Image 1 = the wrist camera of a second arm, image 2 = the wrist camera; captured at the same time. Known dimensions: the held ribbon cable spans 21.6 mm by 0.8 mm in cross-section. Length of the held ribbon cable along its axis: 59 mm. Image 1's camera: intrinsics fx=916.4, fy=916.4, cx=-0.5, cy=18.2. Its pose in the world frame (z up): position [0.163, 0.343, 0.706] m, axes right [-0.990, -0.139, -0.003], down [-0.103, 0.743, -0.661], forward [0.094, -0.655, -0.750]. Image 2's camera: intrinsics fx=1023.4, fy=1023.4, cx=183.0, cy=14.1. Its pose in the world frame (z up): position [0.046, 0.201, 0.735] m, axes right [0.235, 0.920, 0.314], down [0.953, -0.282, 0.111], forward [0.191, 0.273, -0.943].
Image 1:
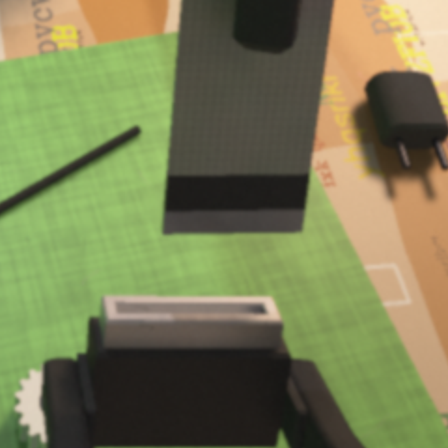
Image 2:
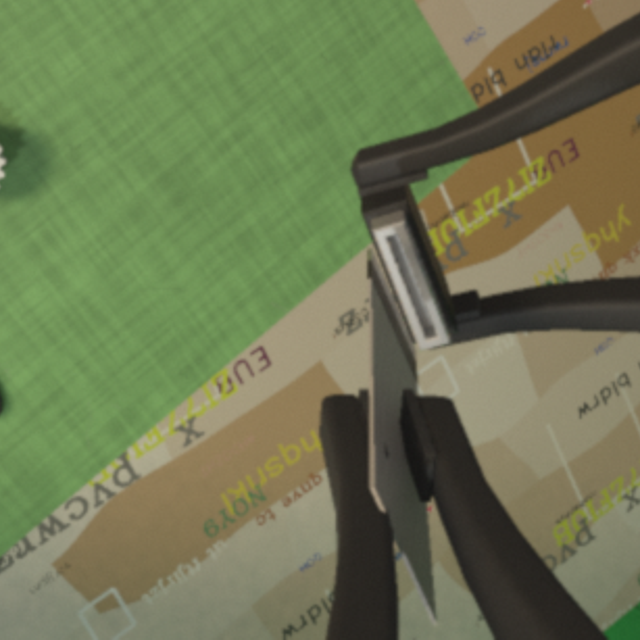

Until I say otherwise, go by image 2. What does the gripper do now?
Move the held ribbon cable 4.0 mm right and 4.9 mm away from the camera. Then push it straight in.
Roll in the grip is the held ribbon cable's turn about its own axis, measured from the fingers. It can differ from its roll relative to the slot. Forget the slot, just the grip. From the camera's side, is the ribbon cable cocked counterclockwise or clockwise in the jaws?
counterclockwise
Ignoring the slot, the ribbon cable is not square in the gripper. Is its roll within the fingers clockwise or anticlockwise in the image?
Anticlockwise
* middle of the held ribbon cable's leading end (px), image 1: (231,232)
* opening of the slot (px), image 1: (191,307)
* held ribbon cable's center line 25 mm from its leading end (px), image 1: (248,81)
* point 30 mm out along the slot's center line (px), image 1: (211,135)
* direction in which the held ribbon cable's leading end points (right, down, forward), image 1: [-0.01, 0.94, 0.33]
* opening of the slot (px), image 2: (412,288)
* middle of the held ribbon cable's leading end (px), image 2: (391,299)
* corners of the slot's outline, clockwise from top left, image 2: (386,237), (397,234), (437,337), (426,340)
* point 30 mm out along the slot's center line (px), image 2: (426,384)
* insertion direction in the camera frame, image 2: [0.14, -0.27, 0.95]
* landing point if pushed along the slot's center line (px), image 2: (387,266)
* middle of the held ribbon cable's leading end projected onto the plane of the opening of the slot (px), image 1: (223,296)
